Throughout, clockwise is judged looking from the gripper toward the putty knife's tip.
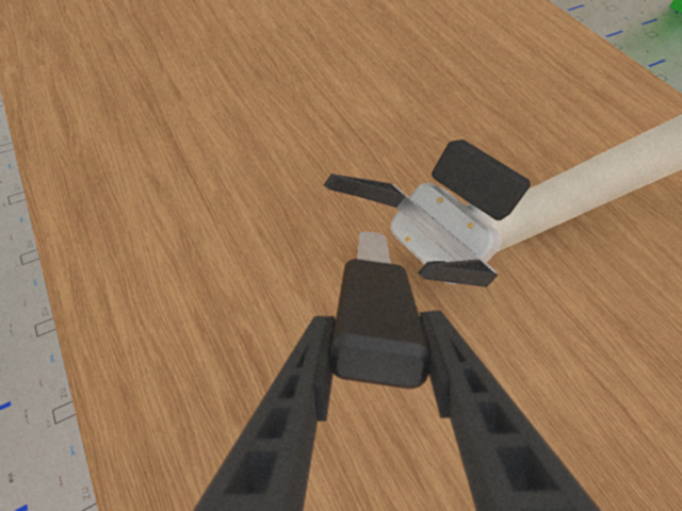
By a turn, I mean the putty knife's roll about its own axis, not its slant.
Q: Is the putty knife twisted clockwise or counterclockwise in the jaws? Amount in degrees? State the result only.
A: Clockwise, 11.5°

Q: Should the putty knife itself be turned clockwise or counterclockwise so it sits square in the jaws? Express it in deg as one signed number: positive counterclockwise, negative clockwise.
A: 11.5
